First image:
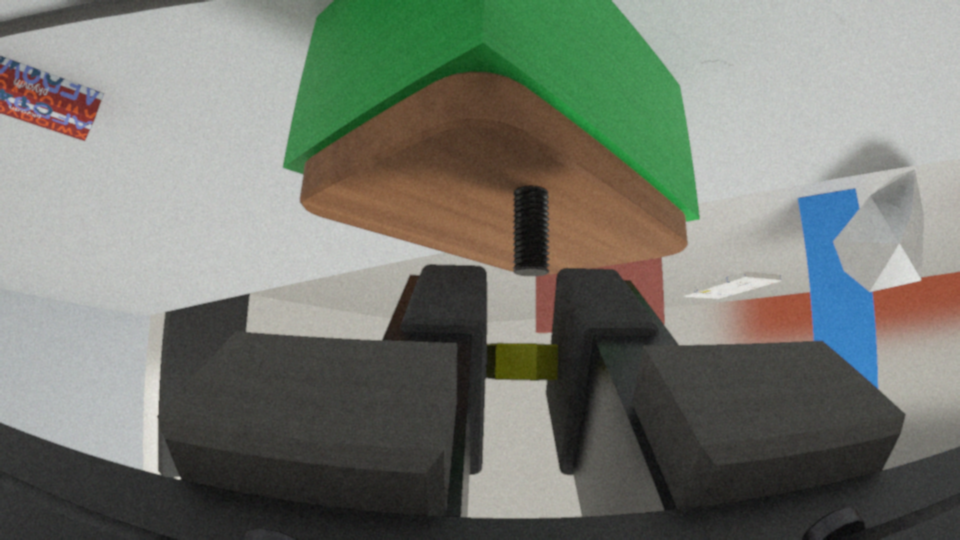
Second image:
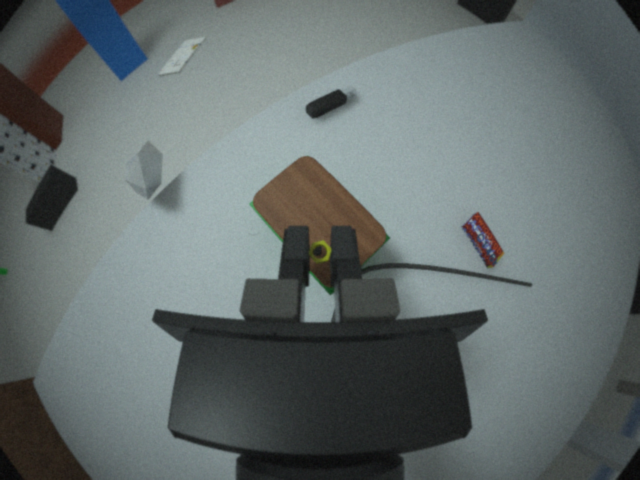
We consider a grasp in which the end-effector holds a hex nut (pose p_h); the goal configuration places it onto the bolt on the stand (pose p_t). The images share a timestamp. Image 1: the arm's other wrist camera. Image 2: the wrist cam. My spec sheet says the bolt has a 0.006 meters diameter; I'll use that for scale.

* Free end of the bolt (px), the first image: (531, 272)
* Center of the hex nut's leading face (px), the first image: (521, 344)
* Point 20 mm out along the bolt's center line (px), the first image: (529, 401)
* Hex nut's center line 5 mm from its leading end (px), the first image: (520, 378)
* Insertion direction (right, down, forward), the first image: [0.03, -0.97, 0.22]
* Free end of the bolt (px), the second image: (316, 248)
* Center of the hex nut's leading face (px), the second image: (319, 253)
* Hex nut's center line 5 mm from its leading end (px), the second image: (320, 251)
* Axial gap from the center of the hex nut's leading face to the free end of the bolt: 11.6 mm
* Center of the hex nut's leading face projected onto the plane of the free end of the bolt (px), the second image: (319, 255)
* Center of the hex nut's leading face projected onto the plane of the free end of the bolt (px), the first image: (522, 266)
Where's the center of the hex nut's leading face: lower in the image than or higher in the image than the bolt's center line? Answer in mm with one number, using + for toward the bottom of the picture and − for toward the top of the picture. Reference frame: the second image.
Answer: +4.1
